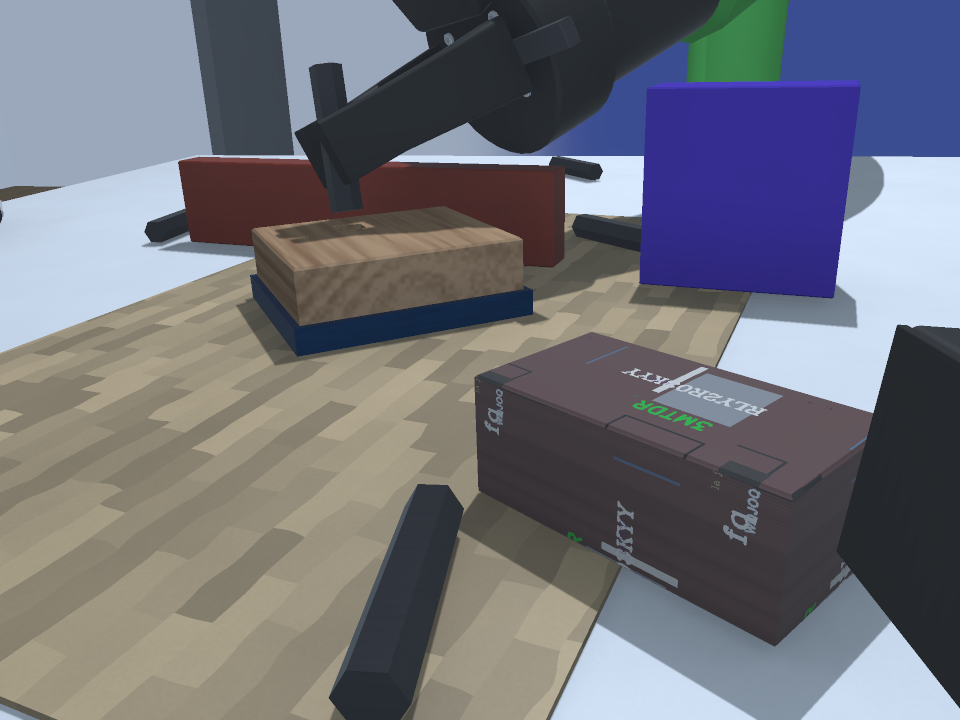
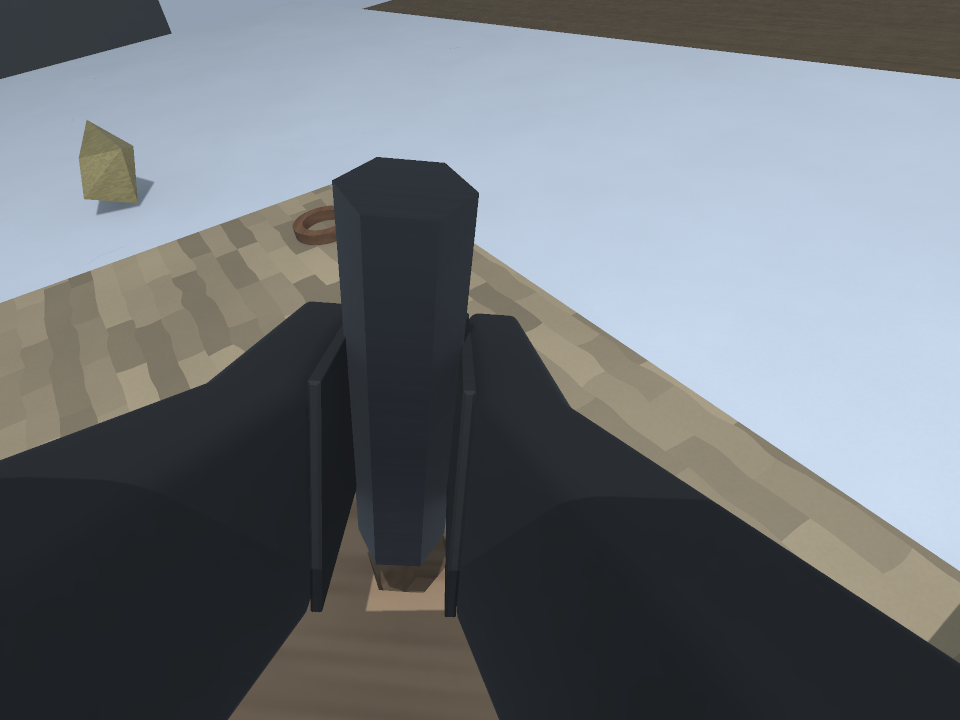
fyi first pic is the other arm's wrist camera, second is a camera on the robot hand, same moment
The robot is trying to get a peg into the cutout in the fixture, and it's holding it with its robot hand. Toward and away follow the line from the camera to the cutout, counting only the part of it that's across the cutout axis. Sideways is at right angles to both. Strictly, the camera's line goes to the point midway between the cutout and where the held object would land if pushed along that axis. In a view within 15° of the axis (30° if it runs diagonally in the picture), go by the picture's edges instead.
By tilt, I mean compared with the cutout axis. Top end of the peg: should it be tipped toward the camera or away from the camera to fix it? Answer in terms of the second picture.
away
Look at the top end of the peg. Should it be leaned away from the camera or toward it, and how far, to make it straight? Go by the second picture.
Away from the camera, 5 degrees
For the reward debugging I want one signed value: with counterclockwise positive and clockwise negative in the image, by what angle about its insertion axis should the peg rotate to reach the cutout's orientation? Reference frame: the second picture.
-8°
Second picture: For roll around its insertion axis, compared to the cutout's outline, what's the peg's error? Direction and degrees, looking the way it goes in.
Counterclockwise 8°
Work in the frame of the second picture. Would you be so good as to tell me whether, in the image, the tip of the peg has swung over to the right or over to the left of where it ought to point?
It has swung 10° over to the left.
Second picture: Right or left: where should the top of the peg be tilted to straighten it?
left
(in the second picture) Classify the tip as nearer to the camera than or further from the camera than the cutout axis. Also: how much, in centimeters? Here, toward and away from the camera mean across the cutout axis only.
0.01 cm further
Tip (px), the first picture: (347, 210)
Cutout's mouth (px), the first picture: (348, 227)
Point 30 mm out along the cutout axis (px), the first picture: (341, 144)
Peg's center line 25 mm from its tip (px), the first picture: (336, 141)
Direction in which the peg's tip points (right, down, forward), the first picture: [0.12, 0.98, 0.18]
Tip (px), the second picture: (401, 531)
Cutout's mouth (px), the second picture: (409, 555)
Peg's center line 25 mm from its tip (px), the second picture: (403, 407)
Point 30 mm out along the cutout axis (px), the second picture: (359, 412)
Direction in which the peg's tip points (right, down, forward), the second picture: [-0.09, 0.74, 0.67]
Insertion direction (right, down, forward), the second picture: [0.11, 0.75, 0.65]
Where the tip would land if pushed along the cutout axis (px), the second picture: (409, 554)
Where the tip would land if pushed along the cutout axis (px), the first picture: (348, 227)
